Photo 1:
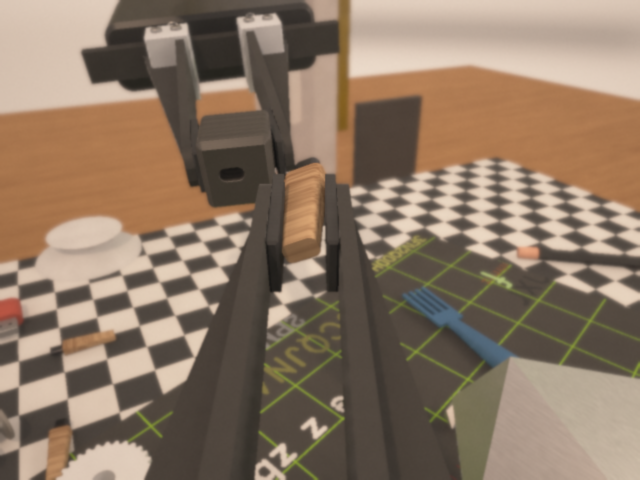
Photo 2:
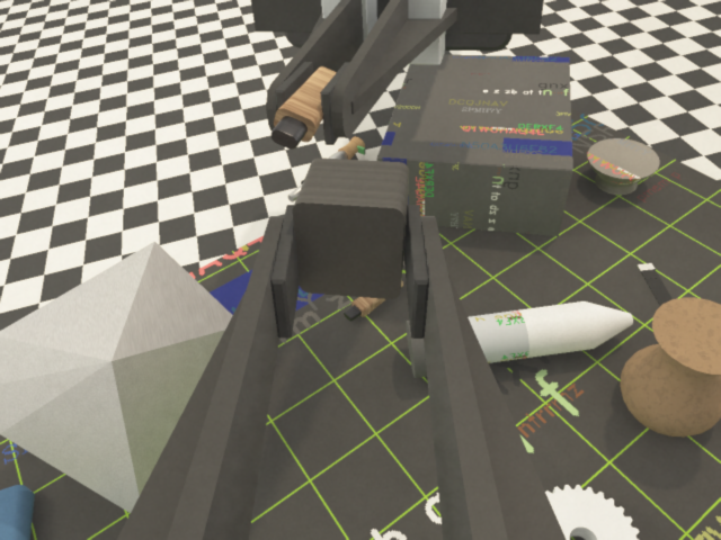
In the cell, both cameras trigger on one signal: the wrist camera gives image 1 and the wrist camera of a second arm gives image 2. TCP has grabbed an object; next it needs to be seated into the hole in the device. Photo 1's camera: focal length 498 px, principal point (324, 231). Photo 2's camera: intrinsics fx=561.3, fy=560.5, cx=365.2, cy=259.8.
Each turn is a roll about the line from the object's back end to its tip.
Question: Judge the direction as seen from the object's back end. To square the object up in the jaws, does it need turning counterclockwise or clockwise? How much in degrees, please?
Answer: Clockwise, 22°
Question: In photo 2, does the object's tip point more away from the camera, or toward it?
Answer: Toward
